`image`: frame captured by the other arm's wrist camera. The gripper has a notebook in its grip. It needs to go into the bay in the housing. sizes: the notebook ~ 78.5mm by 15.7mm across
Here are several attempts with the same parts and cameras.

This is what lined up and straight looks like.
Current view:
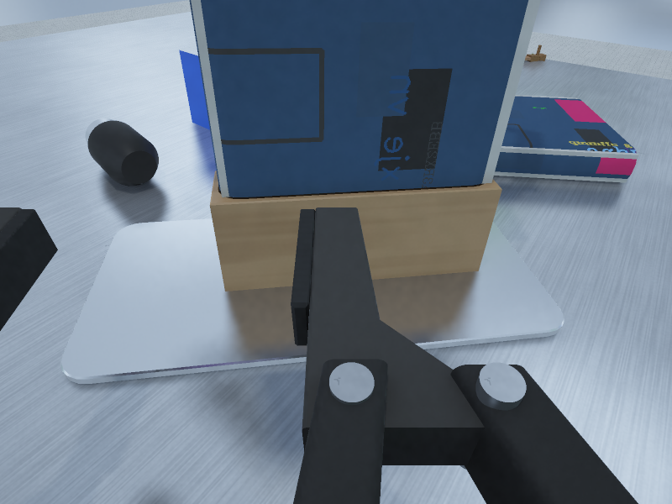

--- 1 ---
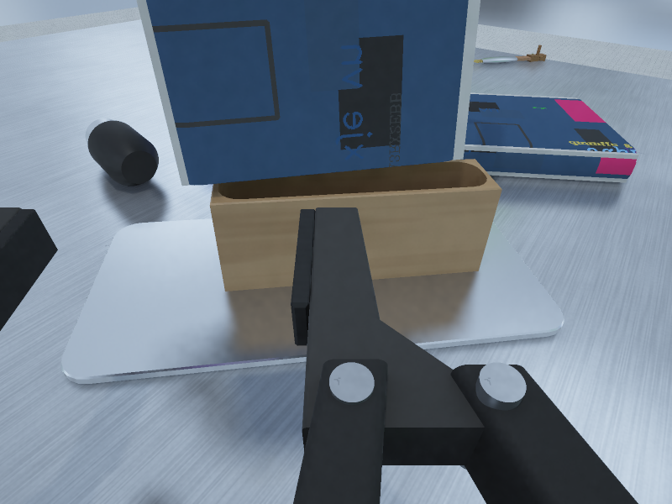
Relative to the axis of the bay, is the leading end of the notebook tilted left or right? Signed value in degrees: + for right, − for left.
+4

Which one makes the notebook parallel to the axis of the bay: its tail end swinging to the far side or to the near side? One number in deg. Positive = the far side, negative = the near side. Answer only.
-6

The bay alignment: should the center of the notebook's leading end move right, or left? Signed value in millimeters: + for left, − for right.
-9.9

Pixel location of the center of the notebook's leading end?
(322, 163)

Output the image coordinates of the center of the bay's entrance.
(356, 178)

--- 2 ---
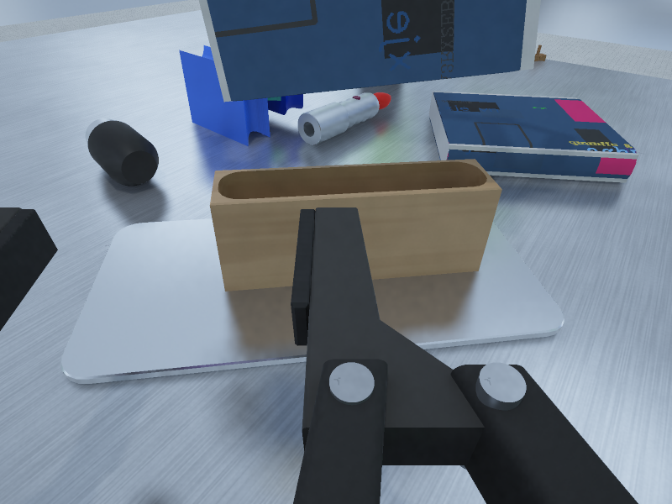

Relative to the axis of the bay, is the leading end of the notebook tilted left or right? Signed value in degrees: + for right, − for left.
+9

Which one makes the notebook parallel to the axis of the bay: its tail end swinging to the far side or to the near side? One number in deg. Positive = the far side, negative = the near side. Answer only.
-5

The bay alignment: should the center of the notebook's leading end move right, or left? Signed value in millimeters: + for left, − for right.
+2.1

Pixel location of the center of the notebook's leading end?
(369, 80)

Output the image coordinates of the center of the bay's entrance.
(356, 178)

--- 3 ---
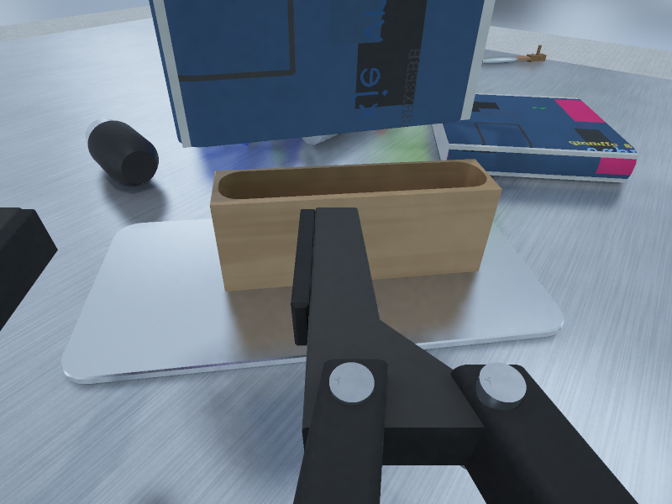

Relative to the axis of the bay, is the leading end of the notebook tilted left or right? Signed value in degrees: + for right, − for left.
0

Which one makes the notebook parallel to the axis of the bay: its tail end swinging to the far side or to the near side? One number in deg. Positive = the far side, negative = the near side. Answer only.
0

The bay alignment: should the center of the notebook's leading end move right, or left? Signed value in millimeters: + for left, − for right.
-8.1

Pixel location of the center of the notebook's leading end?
(329, 122)

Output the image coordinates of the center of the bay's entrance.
(356, 178)

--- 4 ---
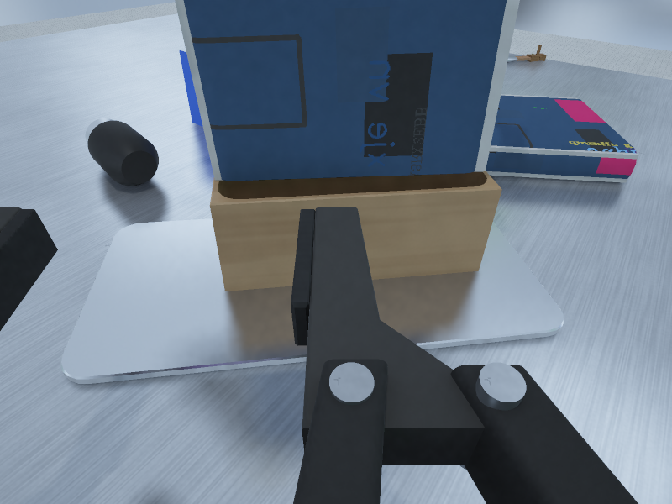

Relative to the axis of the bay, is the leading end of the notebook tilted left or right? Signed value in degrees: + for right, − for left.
+3

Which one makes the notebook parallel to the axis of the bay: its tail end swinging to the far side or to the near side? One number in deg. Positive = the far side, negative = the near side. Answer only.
+1

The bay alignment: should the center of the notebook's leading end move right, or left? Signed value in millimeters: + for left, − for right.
-2.8

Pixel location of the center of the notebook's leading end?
(347, 164)

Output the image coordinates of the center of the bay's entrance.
(356, 178)
